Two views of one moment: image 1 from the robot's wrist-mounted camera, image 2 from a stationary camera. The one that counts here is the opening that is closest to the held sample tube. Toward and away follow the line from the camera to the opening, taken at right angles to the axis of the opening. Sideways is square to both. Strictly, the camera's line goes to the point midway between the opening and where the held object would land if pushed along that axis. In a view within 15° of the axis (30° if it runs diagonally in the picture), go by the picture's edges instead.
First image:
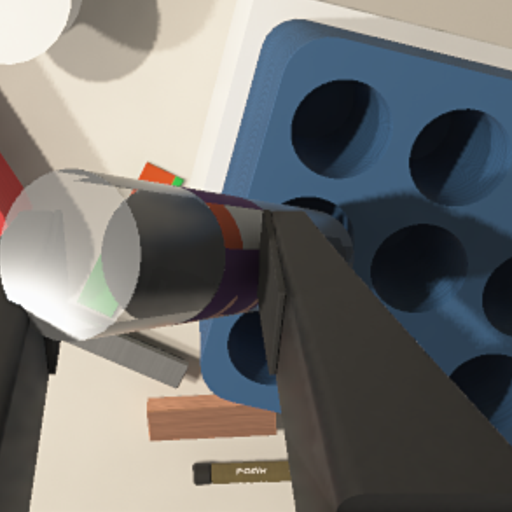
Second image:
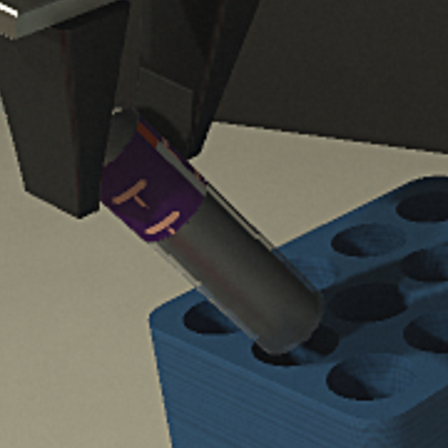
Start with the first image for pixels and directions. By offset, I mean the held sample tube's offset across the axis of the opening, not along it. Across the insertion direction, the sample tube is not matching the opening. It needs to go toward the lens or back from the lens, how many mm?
Toward the lens, 0.8 mm.
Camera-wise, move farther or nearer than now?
Nearer
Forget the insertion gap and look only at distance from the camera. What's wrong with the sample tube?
Too far from the camera.
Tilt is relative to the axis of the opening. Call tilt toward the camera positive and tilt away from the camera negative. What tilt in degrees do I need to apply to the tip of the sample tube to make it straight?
+30°
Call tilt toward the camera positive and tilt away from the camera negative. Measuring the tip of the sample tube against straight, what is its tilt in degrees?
-30°
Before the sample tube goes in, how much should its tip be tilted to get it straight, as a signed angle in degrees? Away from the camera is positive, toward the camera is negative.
-30°
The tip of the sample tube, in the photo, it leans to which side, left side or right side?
right
